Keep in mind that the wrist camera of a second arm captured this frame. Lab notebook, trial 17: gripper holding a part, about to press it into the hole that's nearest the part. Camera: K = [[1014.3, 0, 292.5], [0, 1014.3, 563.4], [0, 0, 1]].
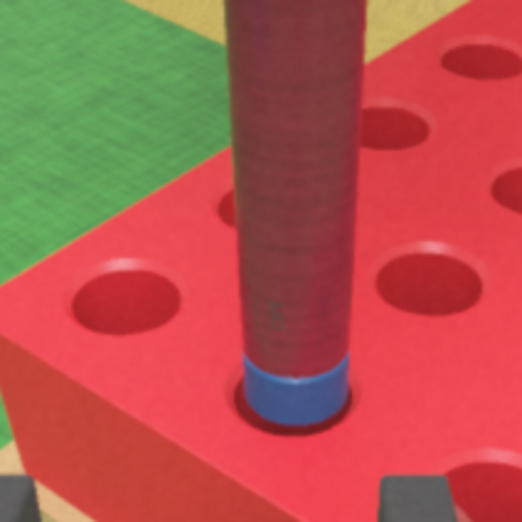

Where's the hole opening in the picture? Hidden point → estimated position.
(293, 389)
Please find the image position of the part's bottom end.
(296, 393)
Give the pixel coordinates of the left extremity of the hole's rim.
(233, 389)
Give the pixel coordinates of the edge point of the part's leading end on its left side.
(250, 393)
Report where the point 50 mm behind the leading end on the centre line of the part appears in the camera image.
(295, 108)
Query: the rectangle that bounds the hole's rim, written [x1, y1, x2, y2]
[233, 350, 353, 431]
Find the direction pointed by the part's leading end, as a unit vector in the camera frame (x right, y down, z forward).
[0.00, 0.62, 0.78]
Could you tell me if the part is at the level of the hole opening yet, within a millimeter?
yes
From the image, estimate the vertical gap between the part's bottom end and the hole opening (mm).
0.2 mm
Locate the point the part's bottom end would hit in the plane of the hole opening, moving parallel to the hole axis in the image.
(296, 394)
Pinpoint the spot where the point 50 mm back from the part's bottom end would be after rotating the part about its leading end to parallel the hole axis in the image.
(296, 108)
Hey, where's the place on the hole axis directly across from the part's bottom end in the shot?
(293, 388)
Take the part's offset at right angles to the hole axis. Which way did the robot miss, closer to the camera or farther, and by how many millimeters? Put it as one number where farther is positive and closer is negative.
-1.3 mm
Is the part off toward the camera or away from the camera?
toward the camera
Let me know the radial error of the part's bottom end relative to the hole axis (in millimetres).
1.4 mm
